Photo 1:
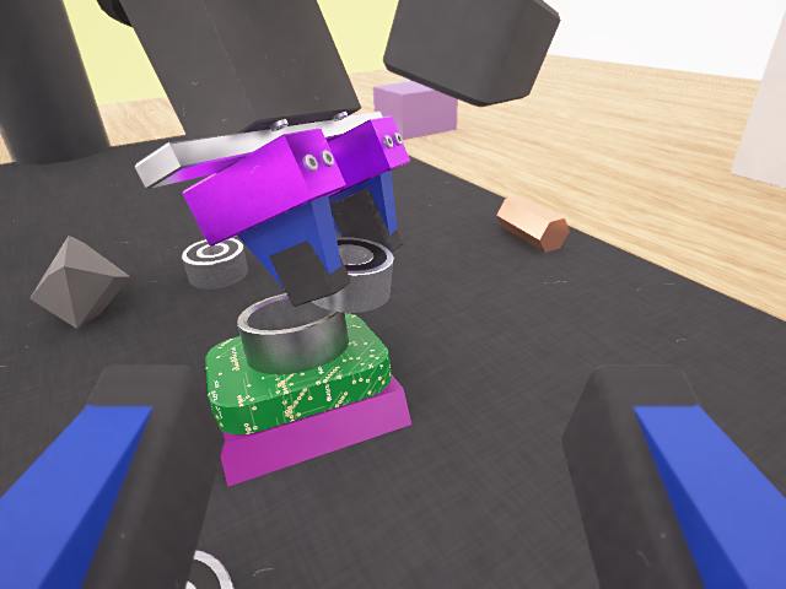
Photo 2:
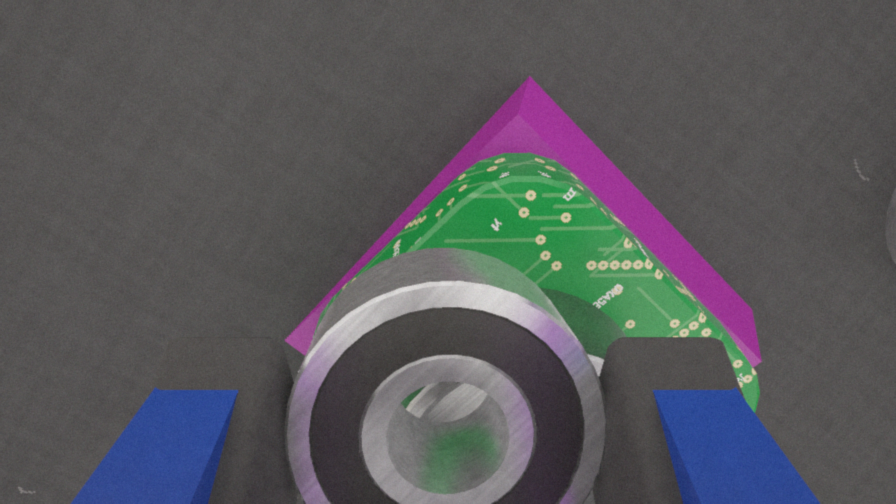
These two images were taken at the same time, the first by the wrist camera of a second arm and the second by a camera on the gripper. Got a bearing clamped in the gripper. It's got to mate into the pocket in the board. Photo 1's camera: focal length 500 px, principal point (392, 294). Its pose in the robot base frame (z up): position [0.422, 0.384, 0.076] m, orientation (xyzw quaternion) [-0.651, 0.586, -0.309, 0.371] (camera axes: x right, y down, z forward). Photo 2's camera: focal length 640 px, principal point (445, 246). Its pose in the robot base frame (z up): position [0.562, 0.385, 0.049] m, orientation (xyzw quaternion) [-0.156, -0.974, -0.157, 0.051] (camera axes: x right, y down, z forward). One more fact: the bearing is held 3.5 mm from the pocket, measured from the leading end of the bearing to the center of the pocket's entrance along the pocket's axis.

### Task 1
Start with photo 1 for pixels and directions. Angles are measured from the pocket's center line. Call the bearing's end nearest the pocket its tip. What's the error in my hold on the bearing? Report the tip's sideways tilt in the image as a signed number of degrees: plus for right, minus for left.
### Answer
-9°
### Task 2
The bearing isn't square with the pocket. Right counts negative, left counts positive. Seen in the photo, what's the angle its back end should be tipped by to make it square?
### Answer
9°
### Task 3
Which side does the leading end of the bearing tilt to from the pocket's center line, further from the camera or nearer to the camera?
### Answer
Further
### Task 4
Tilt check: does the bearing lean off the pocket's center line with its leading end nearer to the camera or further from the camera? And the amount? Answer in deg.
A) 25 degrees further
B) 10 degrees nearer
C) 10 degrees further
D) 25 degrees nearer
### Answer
C
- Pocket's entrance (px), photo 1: (290, 309)
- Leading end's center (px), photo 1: (347, 290)
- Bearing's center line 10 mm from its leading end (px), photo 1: (349, 264)
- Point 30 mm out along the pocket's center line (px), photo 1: (273, 223)
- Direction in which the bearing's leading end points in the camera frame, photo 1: [-0.09, 0.87, 0.48]
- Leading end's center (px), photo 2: (441, 376)
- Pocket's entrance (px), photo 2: (529, 466)
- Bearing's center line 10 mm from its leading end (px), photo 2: (446, 419)
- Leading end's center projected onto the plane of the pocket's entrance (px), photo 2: (441, 357)
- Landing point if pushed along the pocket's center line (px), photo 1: (349, 300)
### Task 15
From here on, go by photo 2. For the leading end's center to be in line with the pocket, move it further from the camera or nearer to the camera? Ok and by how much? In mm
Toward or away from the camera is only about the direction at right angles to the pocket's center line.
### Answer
17.8 mm further
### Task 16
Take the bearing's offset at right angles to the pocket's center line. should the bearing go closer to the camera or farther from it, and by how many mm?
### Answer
farther from the camera, 17.8 mm
